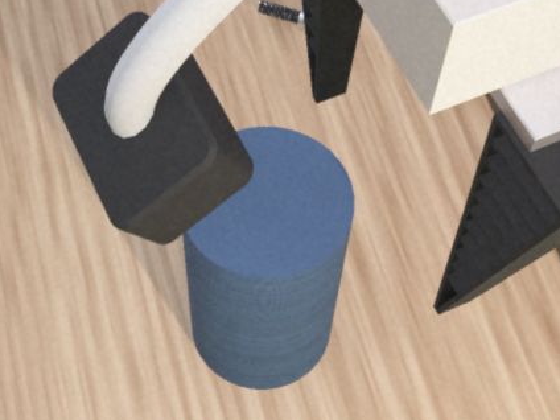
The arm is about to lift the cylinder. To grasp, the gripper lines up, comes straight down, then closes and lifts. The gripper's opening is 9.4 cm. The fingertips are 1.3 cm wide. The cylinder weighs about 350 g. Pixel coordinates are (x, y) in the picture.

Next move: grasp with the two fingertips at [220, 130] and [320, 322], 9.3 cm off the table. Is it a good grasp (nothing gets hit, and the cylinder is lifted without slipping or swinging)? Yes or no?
Yes
